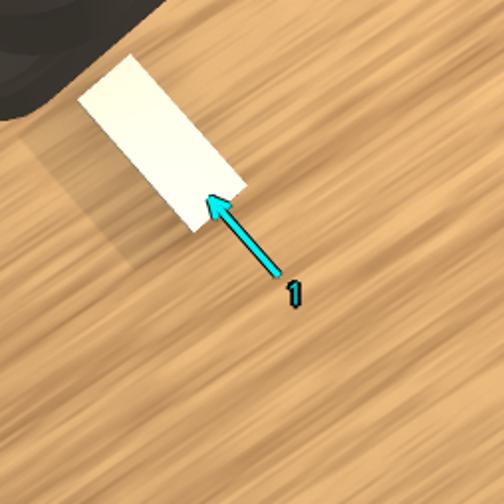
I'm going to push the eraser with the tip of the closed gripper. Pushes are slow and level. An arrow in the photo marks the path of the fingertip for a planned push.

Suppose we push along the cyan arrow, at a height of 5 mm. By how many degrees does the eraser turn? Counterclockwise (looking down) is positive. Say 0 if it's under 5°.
0
